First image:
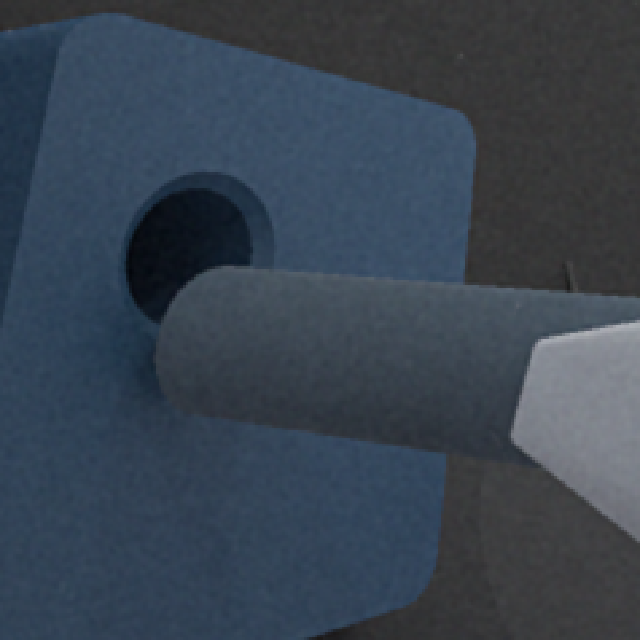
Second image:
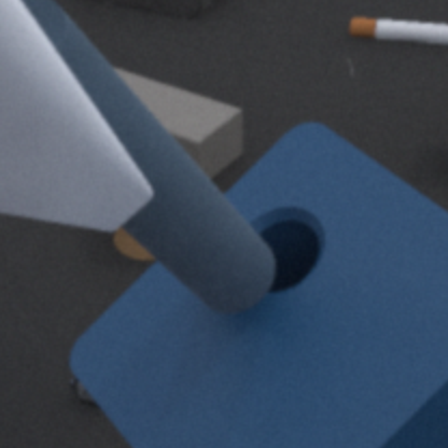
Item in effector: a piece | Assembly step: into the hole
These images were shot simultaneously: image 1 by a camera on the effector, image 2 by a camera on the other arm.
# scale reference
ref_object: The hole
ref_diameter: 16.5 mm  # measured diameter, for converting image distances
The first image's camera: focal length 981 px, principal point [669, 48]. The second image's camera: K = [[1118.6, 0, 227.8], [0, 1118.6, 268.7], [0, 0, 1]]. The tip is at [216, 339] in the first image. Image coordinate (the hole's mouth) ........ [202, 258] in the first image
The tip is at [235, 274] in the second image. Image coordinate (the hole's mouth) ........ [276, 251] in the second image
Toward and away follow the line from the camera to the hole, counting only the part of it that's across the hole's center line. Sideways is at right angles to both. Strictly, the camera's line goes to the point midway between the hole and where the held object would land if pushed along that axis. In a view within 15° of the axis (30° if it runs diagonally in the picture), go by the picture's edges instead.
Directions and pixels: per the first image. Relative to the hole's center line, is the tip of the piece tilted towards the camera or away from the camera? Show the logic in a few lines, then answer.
If it were straight, the piece would be seen about 37° from end-on
It's seen about 44° from end-on
Its rear end leans 44 - 37 = 7° away from the camera, so its tip points towards the camera
So: towards
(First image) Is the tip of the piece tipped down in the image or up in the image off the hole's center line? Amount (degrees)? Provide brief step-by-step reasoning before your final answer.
Tip at [216, 339]
30 mm back along its center line: [436, 364]
If it were straight, that would be at [412, 355]
The difference has a component of 9.4 px down in the image
At about 10.47 px/mm, that's 9.4 / 10.47 = 0.9 mm
Its rear end leans asin(0.9 / 30) = 2° that way, so its tip points up in the image
So: up, 2°
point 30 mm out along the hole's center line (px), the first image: [389, 262]
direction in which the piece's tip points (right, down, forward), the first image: [-0.92, 0.03, 0.38]
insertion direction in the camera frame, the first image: [-0.87, 0.09, 0.48]
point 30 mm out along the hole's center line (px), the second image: [205, 163]
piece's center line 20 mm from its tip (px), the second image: [190, 228]
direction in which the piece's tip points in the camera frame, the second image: [0.39, 0.40, 0.82]
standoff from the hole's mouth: 4.2 mm
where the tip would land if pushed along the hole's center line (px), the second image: [244, 284]
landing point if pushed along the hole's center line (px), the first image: [193, 337]
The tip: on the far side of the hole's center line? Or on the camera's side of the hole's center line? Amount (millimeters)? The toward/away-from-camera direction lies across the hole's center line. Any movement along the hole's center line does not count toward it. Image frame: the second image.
camera's side, 1.3 mm
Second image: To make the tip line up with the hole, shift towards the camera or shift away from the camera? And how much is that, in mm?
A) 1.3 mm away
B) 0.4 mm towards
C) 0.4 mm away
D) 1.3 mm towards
A
